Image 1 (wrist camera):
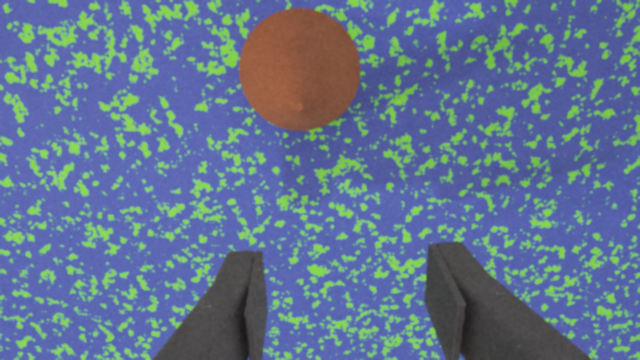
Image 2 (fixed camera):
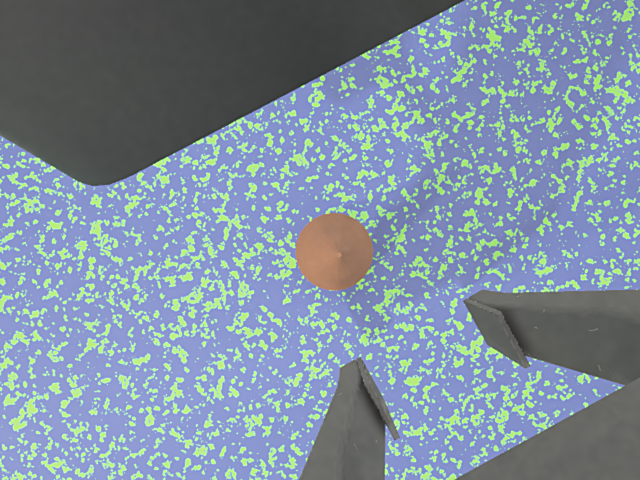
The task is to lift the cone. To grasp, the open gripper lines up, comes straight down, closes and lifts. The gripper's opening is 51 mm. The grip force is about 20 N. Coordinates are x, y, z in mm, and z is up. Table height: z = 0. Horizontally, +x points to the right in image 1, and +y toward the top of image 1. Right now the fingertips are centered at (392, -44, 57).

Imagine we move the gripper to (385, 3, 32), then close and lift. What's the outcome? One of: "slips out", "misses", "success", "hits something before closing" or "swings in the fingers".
success

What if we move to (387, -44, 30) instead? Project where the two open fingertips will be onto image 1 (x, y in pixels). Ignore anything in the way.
(257, 237) and (394, 231)

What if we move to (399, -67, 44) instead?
(290, 314) and (431, 307)

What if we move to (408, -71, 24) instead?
(316, 286) and (441, 281)
